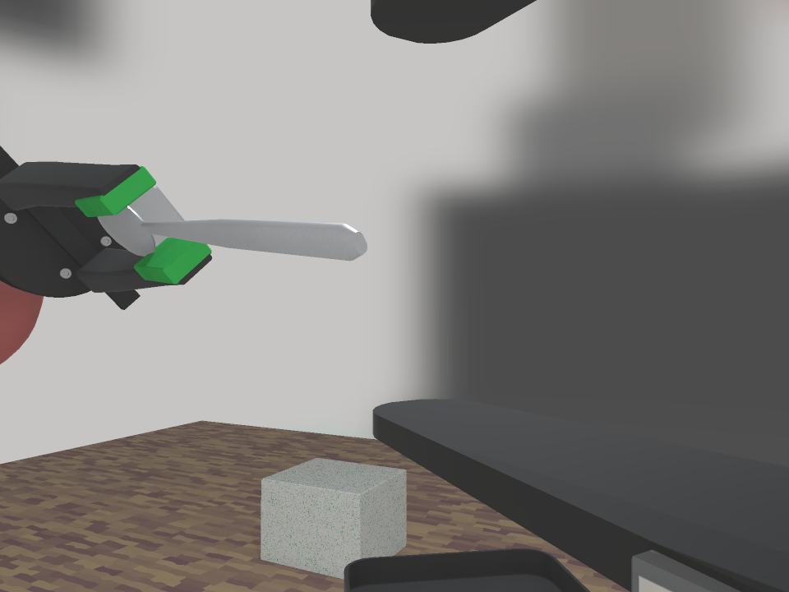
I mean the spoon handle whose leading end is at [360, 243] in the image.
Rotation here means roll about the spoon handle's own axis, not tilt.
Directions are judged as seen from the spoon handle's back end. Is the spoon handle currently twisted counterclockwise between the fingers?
yes
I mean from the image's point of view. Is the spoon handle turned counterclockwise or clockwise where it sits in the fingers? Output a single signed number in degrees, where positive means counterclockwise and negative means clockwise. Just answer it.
-6
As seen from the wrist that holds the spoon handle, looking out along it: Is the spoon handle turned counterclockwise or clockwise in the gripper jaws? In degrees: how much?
6 deg counterclockwise
